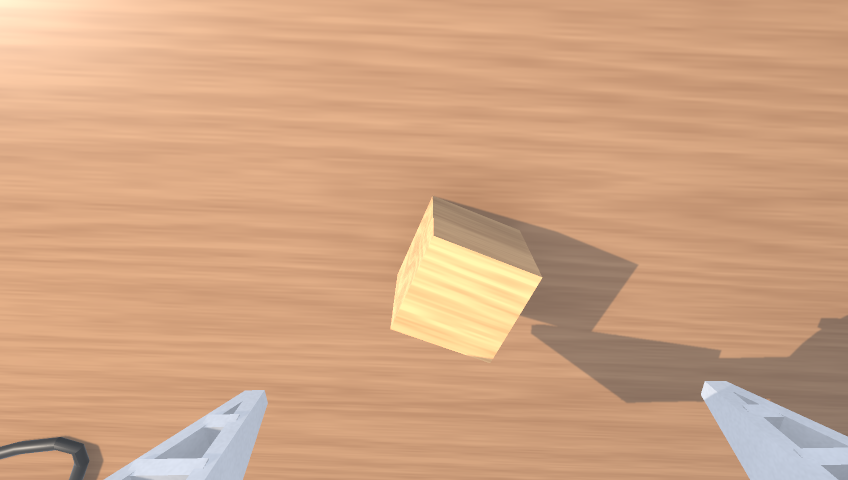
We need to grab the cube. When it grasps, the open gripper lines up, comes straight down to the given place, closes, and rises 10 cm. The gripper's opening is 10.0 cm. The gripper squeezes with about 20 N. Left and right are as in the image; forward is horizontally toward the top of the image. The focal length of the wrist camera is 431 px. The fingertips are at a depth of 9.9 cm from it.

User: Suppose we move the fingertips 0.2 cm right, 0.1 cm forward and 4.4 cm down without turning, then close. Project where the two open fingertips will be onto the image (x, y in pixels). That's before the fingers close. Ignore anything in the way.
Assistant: (319, 292) and (631, 284)

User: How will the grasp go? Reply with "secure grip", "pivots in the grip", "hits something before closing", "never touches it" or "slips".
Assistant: secure grip
